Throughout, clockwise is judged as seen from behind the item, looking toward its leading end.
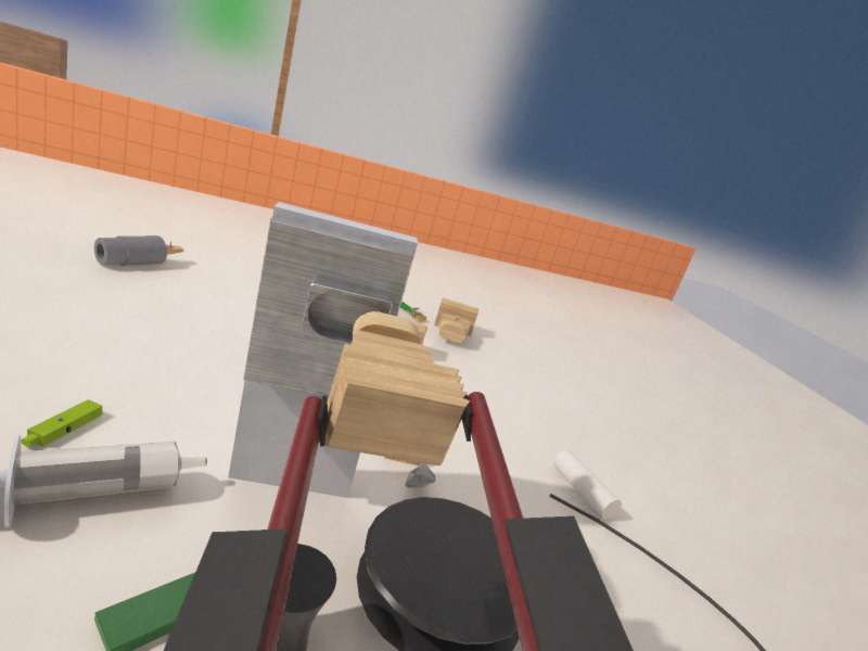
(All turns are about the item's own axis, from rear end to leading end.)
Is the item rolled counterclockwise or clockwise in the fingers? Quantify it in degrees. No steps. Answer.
Clockwise, 18 deg
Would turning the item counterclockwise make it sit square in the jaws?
Yes
